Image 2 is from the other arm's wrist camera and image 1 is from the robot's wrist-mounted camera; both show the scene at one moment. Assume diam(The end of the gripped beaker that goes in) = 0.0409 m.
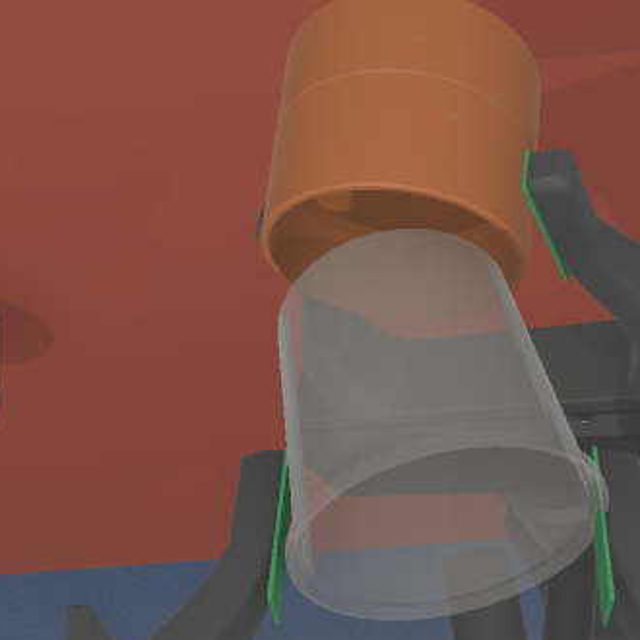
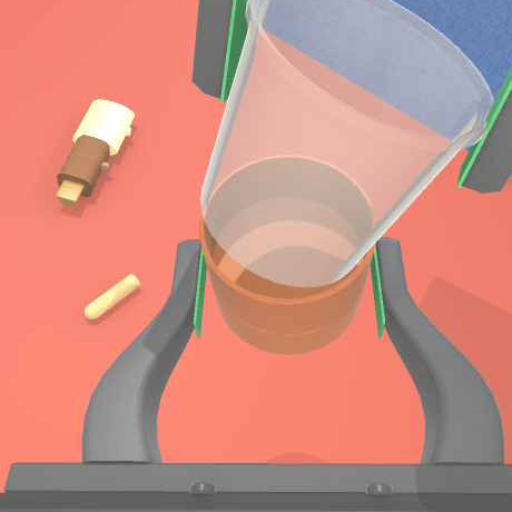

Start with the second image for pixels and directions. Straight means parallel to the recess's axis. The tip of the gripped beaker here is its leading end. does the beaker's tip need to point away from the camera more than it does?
yes

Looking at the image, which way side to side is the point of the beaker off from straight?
Left

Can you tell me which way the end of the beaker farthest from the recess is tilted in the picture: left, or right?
Right

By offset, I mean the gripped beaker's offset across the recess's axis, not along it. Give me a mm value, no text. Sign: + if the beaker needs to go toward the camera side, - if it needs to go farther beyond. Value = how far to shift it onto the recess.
-4.4

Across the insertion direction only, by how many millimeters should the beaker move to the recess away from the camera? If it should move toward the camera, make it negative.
+4.4 mm

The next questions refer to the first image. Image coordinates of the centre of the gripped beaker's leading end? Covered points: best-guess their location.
(394, 321)

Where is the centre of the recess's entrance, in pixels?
(394, 262)

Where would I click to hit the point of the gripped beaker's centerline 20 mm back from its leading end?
(416, 409)

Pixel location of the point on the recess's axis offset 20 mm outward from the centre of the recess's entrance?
(382, 369)

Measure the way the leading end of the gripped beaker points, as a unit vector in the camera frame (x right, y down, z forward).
[-0.20, -0.82, 0.53]

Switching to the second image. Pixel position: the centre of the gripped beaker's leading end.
(283, 217)

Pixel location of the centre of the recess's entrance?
(287, 222)

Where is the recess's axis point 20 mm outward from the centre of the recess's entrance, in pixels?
(287, 173)

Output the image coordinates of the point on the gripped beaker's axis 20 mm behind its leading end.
(317, 155)

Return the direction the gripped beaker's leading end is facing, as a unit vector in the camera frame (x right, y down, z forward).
[-0.35, 0.59, 0.73]

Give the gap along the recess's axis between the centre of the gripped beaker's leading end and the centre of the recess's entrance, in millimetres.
9.0 mm

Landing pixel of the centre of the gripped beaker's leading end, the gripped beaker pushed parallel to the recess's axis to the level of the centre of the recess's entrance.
(283, 237)

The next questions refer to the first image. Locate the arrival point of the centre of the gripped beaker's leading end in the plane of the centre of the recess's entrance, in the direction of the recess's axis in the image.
(399, 275)

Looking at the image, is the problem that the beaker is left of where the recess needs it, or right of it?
It's right of it.

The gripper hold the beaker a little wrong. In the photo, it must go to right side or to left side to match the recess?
Left side
